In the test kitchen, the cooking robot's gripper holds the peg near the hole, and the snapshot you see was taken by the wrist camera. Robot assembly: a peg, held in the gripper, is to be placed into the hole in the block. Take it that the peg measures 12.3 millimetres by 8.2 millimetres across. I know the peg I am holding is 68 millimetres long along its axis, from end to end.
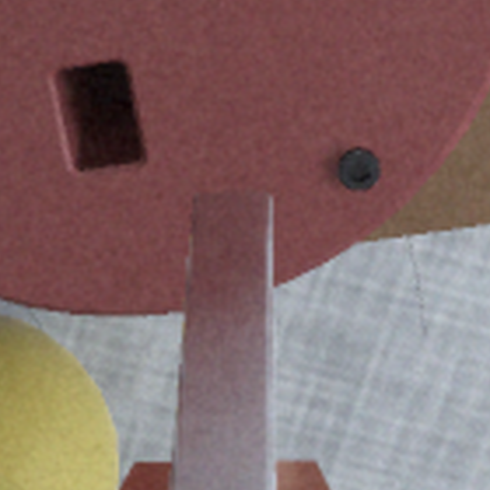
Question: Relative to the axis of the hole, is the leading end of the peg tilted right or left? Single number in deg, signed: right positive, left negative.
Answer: -1
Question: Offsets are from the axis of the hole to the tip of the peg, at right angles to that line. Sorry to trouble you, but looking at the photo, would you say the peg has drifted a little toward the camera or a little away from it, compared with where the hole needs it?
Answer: away
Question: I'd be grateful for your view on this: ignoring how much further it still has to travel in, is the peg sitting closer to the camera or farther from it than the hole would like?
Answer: farther
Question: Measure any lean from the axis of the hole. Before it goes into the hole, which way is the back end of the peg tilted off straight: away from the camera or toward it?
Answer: The back end is tilted 2° away from the camera.
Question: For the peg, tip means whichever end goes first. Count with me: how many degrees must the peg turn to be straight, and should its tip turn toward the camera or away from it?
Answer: 2 degrees, away from the camera.
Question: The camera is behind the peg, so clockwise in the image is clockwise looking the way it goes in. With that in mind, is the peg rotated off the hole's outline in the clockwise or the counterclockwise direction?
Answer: It's rotated off in the clockwise direction.
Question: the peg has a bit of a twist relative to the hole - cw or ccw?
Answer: cw
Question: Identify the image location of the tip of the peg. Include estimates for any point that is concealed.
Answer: (233, 243)
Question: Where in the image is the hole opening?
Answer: (98, 118)
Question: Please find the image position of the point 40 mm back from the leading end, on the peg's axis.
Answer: (226, 447)
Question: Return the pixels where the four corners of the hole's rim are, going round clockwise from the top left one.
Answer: (51, 72), (123, 61), (144, 163), (73, 173)
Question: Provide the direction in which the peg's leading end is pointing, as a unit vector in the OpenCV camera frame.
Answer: [0.01, -0.49, 0.87]
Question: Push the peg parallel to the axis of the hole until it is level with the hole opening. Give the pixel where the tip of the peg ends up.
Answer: (237, 159)
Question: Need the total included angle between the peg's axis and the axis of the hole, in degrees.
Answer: 2°
